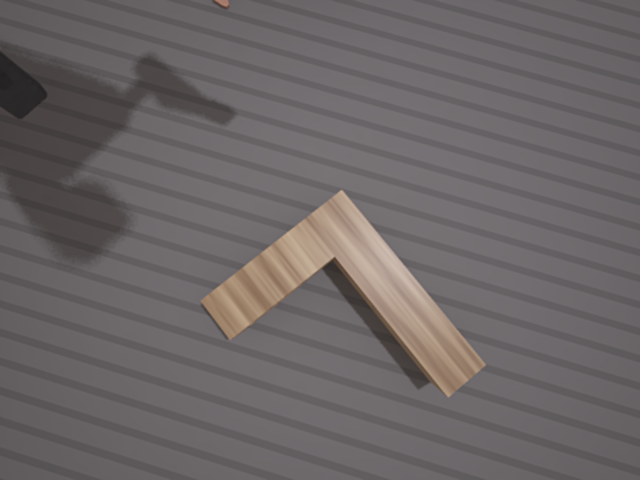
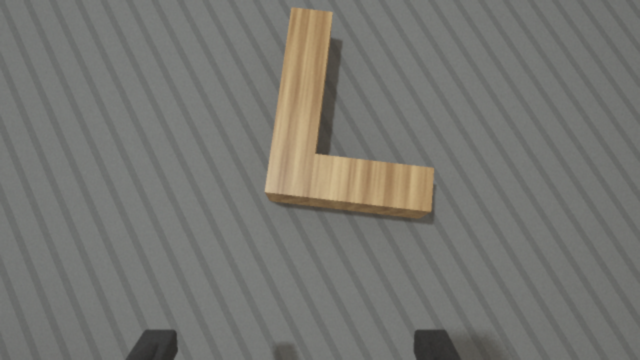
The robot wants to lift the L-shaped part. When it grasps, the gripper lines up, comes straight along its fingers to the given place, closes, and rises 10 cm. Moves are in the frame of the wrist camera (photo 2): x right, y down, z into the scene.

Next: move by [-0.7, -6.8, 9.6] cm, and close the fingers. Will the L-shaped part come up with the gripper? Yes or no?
No

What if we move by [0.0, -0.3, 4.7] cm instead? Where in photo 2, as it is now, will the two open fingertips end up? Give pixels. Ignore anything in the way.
[214, 291] and [389, 291]

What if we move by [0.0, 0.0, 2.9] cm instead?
[203, 312] and [396, 312]
